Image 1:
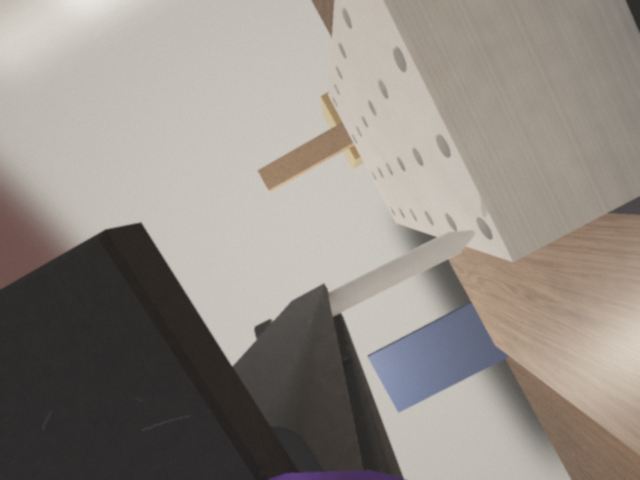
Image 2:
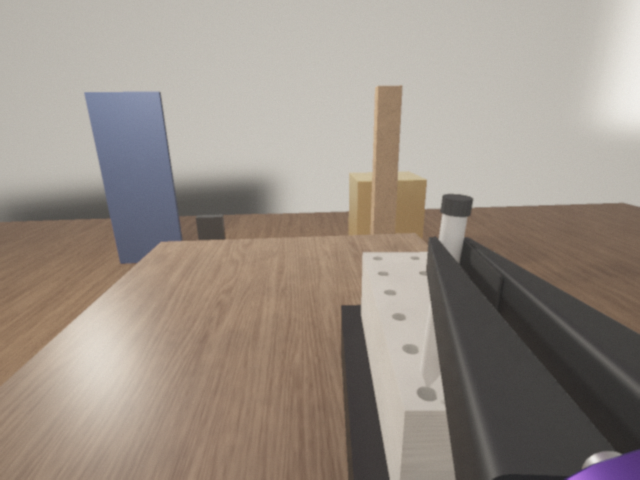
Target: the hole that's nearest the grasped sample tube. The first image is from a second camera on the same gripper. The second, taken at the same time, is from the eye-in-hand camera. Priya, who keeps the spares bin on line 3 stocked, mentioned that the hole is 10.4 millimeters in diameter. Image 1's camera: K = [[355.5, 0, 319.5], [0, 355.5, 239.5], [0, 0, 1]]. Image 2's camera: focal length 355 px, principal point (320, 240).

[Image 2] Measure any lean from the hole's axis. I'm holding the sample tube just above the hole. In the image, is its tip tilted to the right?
No
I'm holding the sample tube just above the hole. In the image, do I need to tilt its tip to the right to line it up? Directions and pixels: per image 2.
Yes
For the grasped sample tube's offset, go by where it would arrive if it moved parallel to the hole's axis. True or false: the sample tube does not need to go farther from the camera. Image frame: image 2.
True
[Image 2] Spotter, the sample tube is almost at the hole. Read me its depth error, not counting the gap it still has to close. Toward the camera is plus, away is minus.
-1.2 mm
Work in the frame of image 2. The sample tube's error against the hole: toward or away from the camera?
Away
